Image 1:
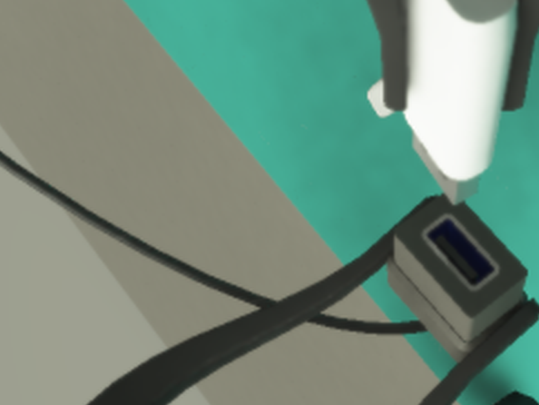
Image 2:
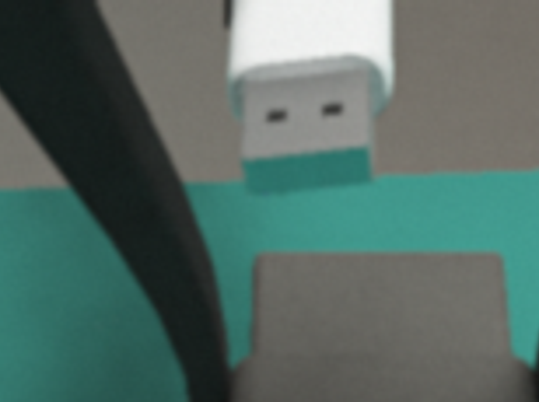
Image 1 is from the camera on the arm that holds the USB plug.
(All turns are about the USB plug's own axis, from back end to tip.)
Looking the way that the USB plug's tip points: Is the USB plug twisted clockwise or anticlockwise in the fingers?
anticlockwise
